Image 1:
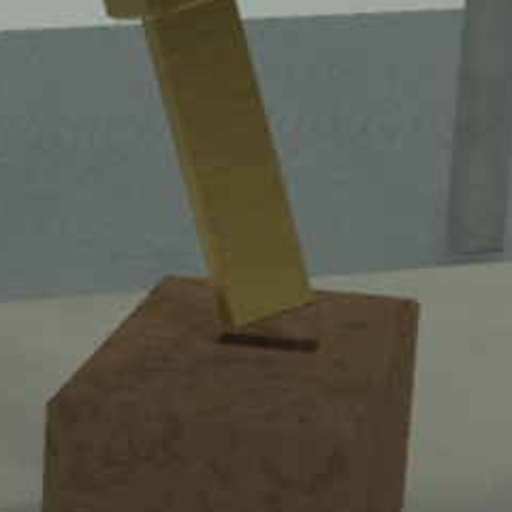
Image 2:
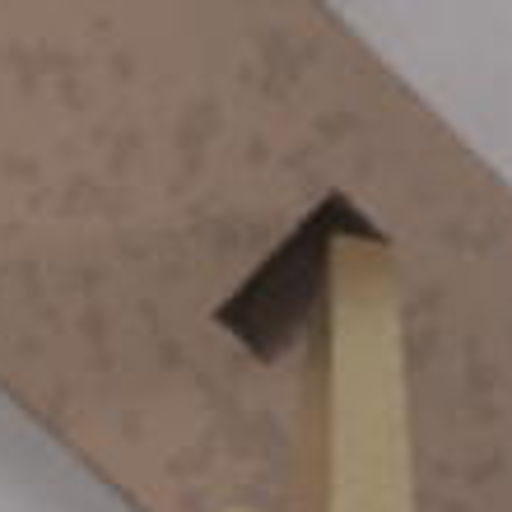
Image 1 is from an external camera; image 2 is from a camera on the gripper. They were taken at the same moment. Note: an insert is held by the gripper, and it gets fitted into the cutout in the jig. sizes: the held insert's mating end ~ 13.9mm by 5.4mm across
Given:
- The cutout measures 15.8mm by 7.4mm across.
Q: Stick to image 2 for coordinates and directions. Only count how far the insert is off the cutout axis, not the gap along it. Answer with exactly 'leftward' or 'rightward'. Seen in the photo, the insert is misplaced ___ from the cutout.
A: rightward
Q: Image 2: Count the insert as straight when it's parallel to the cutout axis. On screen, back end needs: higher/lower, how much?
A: Higher, 13.0°
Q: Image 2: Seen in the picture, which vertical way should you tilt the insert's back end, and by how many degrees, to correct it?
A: Up, 13.0°
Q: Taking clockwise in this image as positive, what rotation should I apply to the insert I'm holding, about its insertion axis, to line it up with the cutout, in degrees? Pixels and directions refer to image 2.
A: +33.7°
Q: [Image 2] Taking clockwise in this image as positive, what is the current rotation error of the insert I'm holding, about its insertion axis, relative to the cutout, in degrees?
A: -33.7°
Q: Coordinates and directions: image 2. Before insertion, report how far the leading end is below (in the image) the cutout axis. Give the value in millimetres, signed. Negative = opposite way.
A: 1.9
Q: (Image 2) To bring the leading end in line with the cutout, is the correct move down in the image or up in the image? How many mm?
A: 1.9 mm up
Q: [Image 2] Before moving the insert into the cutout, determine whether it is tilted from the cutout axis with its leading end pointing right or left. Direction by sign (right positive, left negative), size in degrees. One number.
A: 11.9
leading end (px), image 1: (268, 314)
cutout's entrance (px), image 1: (266, 341)
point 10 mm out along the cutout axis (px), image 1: (270, 282)
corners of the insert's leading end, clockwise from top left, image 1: (226, 325), (300, 301), (311, 303), (237, 328)
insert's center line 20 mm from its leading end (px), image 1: (237, 195)
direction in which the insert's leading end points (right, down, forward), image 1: [0.29, 0.95, 0.16]
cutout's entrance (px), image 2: (302, 278)
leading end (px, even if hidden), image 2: (345, 309)
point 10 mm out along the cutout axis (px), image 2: (325, 299)
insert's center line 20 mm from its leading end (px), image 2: (347, 418)
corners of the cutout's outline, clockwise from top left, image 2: (334, 187), (390, 241), (270, 370), (213, 316)
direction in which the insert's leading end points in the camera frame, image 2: [-0.05, -0.23, 0.97]
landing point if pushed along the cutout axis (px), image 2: (333, 298)
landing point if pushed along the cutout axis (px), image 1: (266, 347)
